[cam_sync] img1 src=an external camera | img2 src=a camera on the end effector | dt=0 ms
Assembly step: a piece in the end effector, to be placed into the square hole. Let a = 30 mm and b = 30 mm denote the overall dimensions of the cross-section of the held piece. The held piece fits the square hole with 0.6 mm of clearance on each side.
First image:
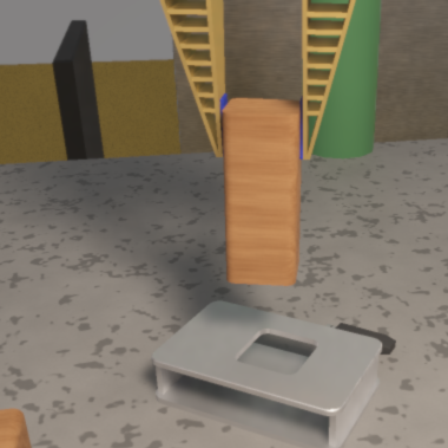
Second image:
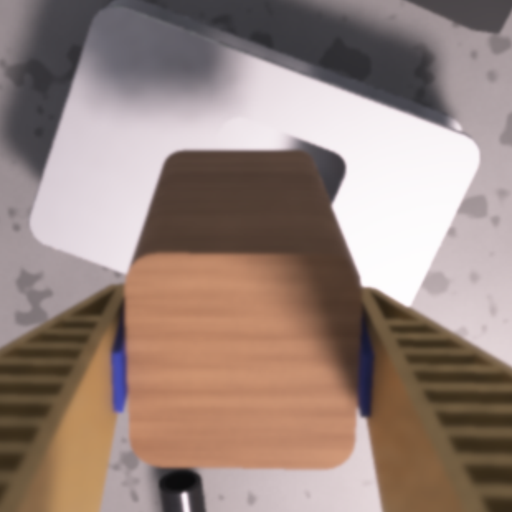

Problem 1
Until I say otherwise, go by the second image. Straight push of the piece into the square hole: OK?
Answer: Not yet. Swing the piece's rear end 3° away from the viewer, pivoting on its tip. Roll it 21° clockwise, as seen from its rear end. Shift the piece 6.0 mm to the right and 5.6 mm away from the viewer. Then guide it straight in.
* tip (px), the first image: (263, 270)
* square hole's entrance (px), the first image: (277, 350)
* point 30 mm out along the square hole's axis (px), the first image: (276, 293)
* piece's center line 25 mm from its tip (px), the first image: (263, 217)
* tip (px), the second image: (238, 224)
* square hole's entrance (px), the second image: (265, 196)
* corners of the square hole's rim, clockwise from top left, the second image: (227, 111), (353, 158), (301, 276), (180, 232)
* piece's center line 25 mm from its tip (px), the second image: (239, 260)
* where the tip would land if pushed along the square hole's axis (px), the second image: (239, 174)
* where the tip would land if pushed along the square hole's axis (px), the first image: (265, 343)
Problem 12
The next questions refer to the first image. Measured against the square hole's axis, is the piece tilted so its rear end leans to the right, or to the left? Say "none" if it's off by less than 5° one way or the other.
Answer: none
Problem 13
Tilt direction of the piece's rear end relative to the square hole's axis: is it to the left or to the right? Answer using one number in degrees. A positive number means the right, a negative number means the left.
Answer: +1
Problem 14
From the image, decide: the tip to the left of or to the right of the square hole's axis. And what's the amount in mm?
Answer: 5.5 mm left
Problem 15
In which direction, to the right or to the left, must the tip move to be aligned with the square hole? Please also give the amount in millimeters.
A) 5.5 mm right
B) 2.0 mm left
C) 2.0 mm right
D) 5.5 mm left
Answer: A
